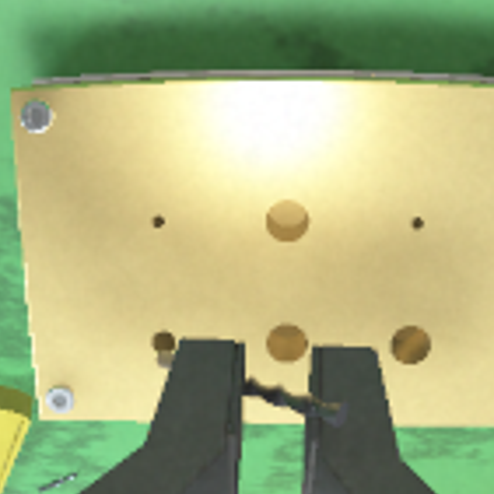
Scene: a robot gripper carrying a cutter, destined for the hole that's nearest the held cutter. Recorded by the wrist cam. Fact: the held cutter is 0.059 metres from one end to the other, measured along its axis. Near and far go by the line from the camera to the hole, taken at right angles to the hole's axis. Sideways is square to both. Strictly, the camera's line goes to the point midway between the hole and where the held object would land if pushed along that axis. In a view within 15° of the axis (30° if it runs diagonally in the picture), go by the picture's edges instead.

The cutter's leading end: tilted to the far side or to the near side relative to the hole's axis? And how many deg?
Far side, 25.1°

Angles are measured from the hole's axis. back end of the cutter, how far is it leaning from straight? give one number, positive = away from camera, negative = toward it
-25.1°

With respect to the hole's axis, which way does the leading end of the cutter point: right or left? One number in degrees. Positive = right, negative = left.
-21.3

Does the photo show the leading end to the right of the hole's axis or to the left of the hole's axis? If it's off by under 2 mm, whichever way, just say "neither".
neither

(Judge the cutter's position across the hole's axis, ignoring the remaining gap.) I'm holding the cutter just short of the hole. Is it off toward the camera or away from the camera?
It's off toward the camera.

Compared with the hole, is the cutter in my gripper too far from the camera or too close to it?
It's too close to the camera.

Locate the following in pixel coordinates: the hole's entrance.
(163, 342)

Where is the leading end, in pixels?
(164, 359)

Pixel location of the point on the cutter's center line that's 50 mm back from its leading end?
(304, 402)

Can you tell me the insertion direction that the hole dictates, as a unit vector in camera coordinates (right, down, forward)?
[0.06, -0.40, 0.91]

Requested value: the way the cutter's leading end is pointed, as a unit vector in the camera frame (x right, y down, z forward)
[-0.43, -0.15, 0.89]

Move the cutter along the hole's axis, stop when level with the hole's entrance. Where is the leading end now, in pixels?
(173, 337)

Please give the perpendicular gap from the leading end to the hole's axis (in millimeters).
2.2 mm
